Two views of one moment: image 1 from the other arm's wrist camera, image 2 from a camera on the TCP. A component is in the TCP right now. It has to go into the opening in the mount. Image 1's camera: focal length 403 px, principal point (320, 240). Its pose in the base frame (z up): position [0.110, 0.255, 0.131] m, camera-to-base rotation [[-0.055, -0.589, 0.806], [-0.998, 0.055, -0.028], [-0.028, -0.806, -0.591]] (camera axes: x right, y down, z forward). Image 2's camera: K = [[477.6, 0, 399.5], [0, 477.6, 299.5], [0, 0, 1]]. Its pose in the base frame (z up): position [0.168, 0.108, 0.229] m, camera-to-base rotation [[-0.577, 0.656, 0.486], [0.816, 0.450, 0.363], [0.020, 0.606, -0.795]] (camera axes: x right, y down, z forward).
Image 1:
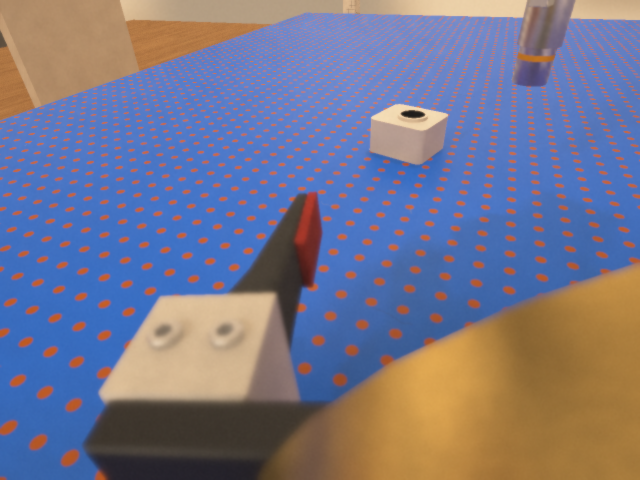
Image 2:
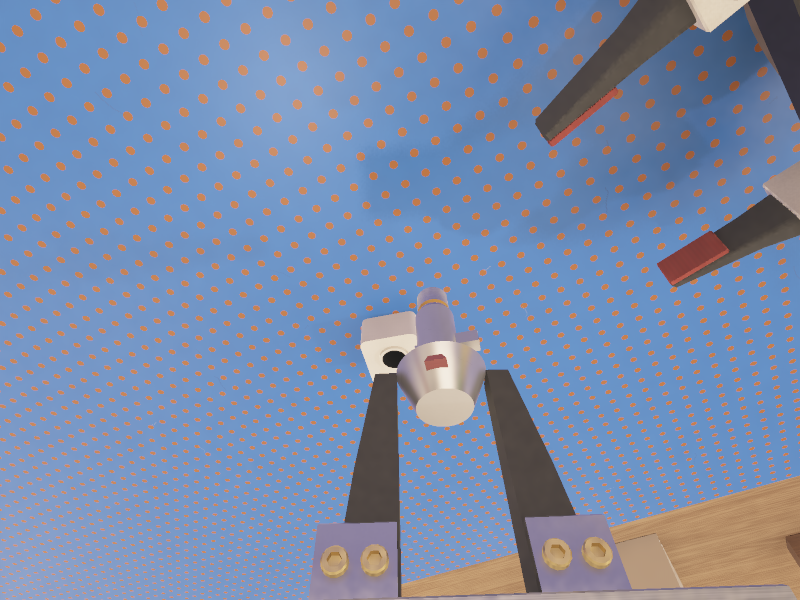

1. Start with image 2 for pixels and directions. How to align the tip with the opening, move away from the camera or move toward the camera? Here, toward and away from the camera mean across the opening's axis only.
Away
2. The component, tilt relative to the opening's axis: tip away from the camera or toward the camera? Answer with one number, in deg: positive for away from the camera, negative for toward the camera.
0.0
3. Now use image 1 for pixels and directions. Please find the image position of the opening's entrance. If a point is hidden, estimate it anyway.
(412, 114)
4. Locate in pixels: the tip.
(528, 82)
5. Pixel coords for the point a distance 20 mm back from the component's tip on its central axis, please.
(547, 13)
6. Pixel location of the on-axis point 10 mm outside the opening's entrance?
(415, 92)
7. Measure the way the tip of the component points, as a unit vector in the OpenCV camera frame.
[0.03, 0.81, 0.59]
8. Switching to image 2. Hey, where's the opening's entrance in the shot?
(394, 359)
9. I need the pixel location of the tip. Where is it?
(431, 298)
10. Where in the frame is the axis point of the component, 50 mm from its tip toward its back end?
(445, 407)
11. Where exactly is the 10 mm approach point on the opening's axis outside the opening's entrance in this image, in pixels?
(394, 374)
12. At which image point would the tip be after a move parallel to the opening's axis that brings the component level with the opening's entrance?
(426, 256)
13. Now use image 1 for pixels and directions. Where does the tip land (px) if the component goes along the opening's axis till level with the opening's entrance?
(507, 161)
